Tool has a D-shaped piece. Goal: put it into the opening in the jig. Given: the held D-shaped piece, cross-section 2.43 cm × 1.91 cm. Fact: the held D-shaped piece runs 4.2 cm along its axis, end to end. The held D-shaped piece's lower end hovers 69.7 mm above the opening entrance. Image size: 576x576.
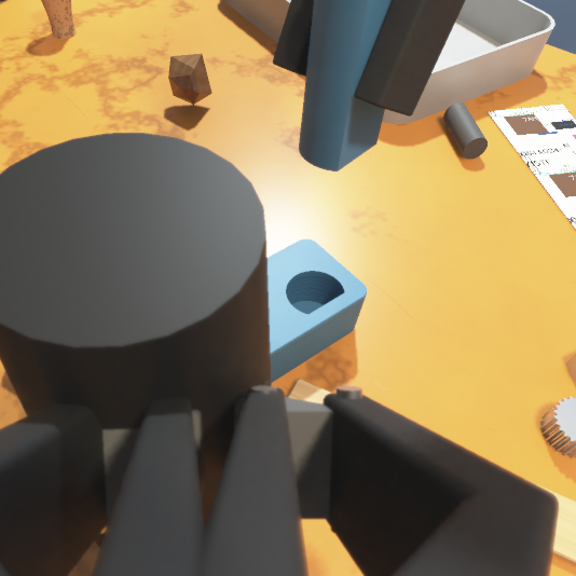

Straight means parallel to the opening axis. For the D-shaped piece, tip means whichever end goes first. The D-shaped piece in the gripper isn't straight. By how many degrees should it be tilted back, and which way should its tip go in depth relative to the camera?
3°, tip away from the camera
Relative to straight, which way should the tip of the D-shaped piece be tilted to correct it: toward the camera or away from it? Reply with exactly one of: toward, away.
away
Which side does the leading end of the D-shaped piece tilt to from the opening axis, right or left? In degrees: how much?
2° right
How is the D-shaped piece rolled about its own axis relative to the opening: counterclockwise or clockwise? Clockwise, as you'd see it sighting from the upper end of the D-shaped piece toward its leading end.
counterclockwise
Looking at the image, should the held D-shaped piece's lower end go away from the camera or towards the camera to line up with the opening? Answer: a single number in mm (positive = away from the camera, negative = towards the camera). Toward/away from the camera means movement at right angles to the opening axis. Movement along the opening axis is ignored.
5.5
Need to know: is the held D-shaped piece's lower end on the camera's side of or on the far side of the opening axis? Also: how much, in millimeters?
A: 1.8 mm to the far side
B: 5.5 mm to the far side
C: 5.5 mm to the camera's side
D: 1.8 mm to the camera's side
C
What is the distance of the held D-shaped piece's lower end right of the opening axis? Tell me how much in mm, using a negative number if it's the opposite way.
-2.7
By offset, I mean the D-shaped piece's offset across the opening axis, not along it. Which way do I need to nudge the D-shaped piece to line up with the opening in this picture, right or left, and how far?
Right, 2.7 mm
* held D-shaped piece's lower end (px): (338, 148)
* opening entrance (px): (315, 292)
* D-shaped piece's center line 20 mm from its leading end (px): (351, 78)
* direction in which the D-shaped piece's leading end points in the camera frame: [0.01, 0.57, 0.82]
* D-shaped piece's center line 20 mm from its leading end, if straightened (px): (353, 80)
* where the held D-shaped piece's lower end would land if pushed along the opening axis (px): (306, 301)
